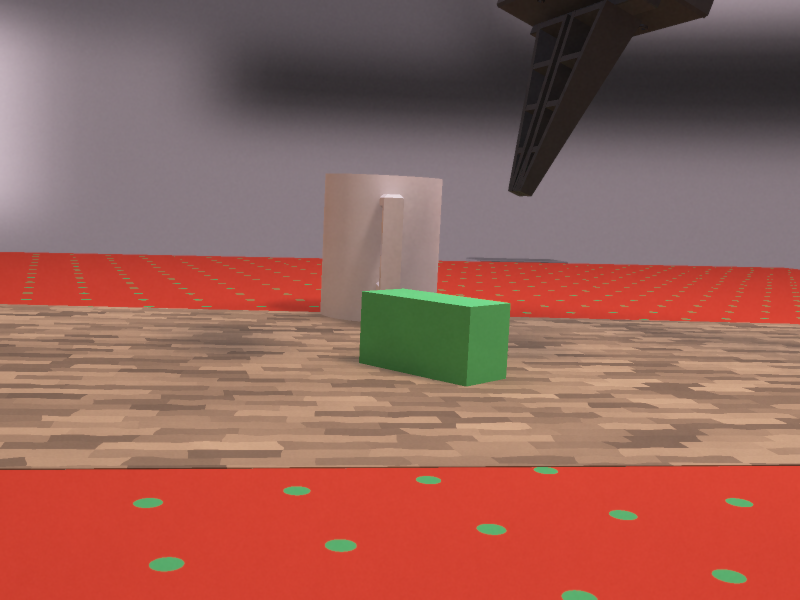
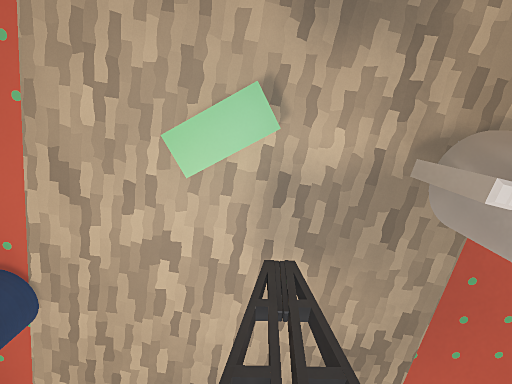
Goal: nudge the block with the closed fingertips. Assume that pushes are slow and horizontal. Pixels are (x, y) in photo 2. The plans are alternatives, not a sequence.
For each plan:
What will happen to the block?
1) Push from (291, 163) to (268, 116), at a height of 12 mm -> It slides, and turns counterclockwise by about 20° (seen from above).
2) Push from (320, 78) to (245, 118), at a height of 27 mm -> It slides along with almost no turn.
